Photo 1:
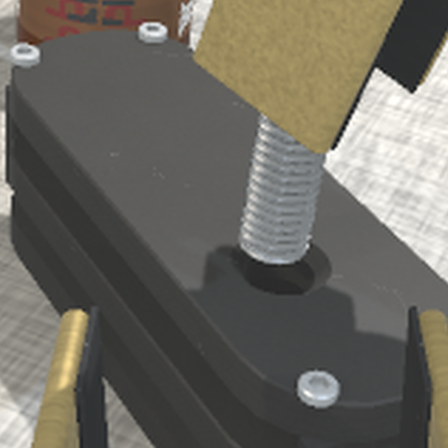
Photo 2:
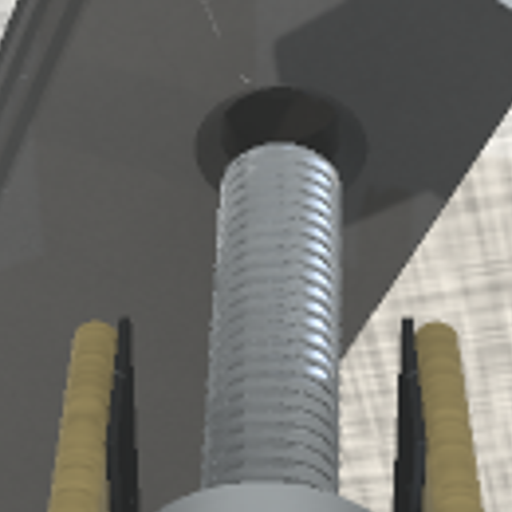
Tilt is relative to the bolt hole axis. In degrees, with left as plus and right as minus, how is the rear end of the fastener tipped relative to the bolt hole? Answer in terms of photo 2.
+2°

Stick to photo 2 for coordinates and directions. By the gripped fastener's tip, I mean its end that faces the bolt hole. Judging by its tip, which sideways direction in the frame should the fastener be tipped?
Left

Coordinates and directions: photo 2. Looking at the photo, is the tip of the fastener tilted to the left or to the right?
To the right.

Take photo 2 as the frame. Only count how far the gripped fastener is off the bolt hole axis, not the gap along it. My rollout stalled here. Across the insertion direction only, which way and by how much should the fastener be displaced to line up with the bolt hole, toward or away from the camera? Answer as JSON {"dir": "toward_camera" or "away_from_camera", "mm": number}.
{"dir": "toward_camera", "mm": 1.8}

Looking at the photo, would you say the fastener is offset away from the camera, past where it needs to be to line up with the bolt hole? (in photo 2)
Yes

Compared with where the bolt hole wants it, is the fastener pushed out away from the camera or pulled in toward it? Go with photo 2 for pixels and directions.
Pushed out
